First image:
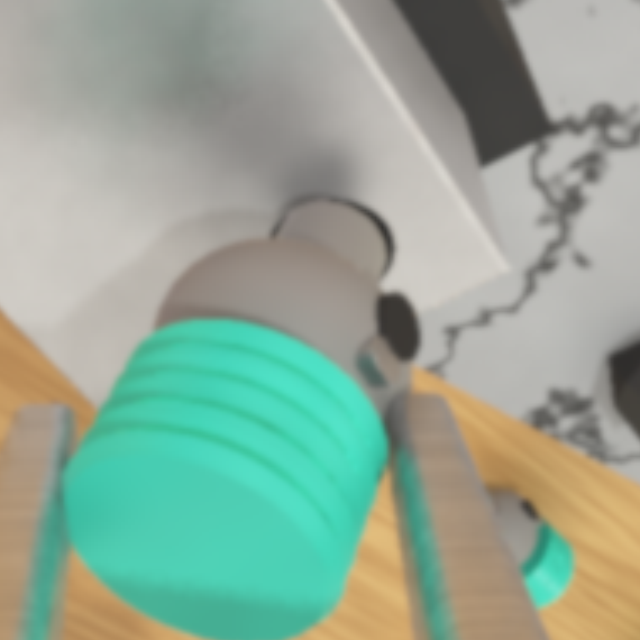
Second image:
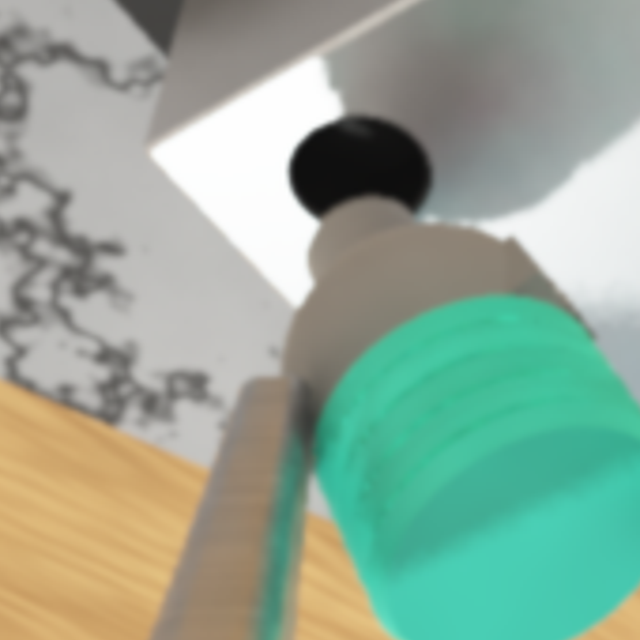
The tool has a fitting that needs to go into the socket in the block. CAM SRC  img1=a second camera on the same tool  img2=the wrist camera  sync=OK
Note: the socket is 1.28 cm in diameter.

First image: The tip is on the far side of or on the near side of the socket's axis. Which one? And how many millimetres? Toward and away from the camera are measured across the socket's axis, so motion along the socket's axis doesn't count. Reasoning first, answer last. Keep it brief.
The first image: tip at (334, 243), socket at (330, 252)
The second image: tip at (361, 247), socket at (359, 176)
Let g be the gap along the axis, d the offset away from the first image's camera, and s the offset to the right in the first image
s ≈ 0.6 mm
In the first image it looks -0.9 mm out along the axis: 0.61 g + 0.79 d = -0.9
In the second image it looks 6.6 mm out along the axis: 0.59 g - 0.78 d + 0.21 s = 6.6
Solving: g = 4.7 mm, d = -4.8 mm
=> near side, 4.8 mm
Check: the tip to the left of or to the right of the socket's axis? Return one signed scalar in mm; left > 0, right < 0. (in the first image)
-0.6
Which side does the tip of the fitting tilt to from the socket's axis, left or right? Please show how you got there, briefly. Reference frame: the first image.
Tip at (334, 243)
30 mm back along its center line: (238, 454)
If it were straight, that would be at (362, 454)
The difference has a component of 124.3 px left
At about 11.64 px/mm, that's 124.3 / 11.64 = 10.7 mm
Its back end leans asin(10.7 / 30) = 21° that way, so its tip points right
=> right
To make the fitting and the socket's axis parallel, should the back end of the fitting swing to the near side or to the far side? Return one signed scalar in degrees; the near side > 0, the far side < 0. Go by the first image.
0
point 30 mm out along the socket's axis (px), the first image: (356, 454)
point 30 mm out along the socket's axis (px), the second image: (341, 401)
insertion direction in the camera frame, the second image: [-0.02, -0.59, 0.80]
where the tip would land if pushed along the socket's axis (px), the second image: (363, 216)
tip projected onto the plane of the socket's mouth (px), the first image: (330, 216)
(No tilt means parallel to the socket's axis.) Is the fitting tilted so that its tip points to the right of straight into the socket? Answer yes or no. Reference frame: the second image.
no
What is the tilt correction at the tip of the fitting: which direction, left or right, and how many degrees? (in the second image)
Right, 20°
